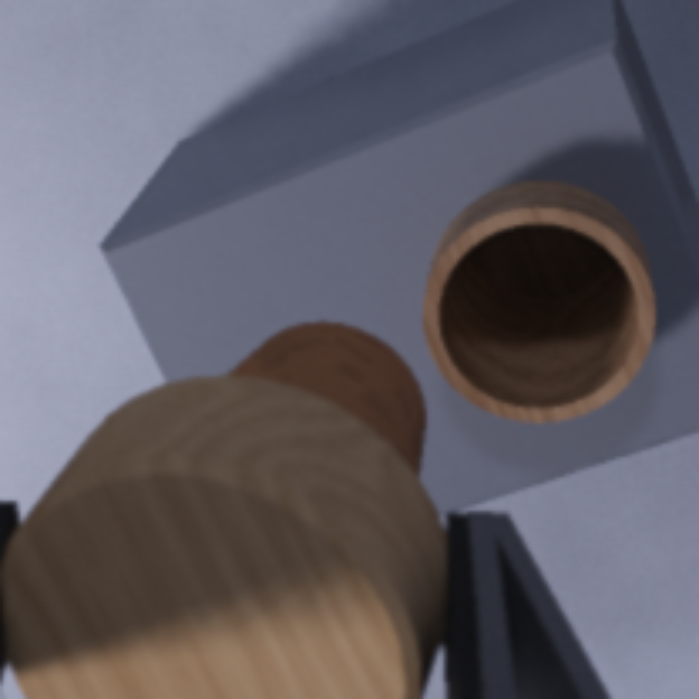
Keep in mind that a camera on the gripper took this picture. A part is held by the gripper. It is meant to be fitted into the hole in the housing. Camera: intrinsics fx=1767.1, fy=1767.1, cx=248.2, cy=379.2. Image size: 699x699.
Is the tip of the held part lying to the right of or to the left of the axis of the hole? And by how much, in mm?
left, 20.3 mm
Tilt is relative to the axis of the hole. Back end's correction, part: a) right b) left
a
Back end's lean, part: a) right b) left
b
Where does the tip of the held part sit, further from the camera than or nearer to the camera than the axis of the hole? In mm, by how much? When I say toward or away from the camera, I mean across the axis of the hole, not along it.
nearer, 6.9 mm
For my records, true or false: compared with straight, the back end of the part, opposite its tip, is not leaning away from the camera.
False
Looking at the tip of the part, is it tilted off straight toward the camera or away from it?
Toward
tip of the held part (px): (332, 409)
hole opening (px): (537, 317)
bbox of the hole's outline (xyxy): [438, 223, 638, 408]
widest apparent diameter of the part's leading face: 192 px
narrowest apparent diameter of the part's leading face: 164 px
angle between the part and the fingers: 13°
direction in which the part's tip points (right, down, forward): [0.28, -0.44, 0.86]
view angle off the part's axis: 31°
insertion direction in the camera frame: [0.16, -0.38, 0.91]
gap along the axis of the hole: 52.6 mm
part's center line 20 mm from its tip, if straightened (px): (304, 501)
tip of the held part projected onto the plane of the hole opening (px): (383, 240)
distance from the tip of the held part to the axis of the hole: 21.5 mm
